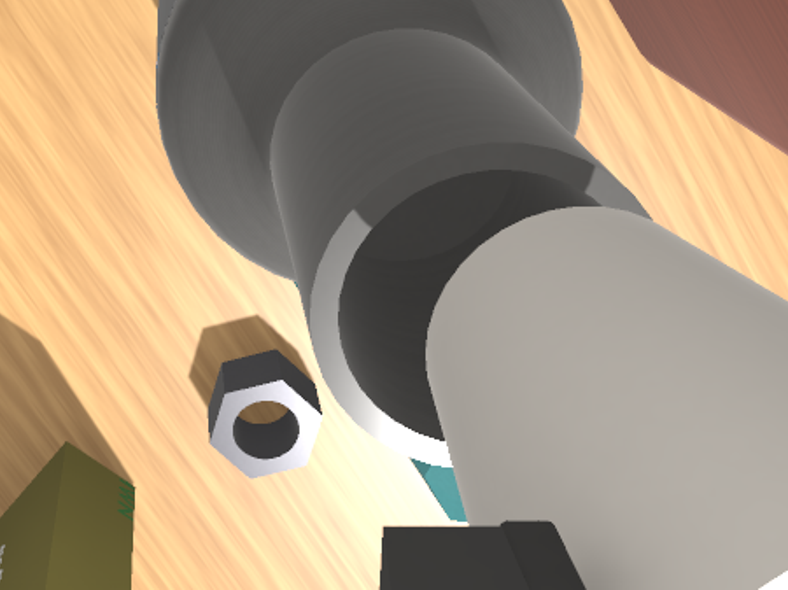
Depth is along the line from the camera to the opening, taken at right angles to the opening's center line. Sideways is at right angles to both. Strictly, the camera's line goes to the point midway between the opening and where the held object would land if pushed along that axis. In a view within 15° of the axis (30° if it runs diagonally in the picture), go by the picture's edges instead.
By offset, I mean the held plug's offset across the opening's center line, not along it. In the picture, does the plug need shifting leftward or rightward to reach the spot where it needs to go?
It needs shifting leftward.

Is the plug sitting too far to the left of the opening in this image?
No

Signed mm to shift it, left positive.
4 mm

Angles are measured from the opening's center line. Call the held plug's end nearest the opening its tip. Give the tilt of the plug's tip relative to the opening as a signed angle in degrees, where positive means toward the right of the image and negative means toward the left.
-3°

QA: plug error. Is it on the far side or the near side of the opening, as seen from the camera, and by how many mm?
Near side, 3 mm
